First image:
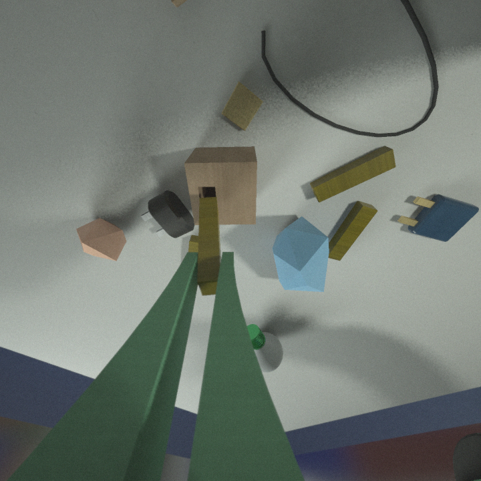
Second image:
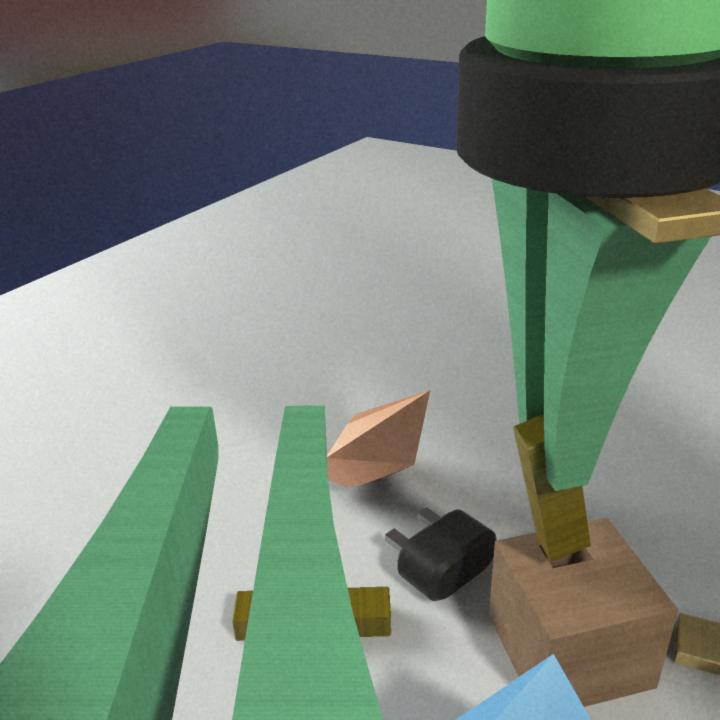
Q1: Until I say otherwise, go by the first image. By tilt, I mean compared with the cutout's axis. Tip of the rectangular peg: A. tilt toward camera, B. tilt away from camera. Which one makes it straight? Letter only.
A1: B

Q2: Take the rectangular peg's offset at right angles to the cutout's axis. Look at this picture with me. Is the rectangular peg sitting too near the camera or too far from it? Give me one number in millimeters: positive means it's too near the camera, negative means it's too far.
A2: -2 mm

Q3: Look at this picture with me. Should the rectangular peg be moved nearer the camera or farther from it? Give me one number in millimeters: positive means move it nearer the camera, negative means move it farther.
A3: +2 mm

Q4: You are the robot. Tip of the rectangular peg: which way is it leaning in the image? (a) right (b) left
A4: b

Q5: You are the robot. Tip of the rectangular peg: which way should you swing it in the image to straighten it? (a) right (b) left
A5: a

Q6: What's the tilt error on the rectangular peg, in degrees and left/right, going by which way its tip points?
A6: 11° left

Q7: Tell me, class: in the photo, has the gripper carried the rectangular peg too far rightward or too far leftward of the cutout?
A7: It has carried it too far rightward.

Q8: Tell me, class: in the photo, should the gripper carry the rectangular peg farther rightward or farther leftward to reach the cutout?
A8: It should carry it farther leftward.
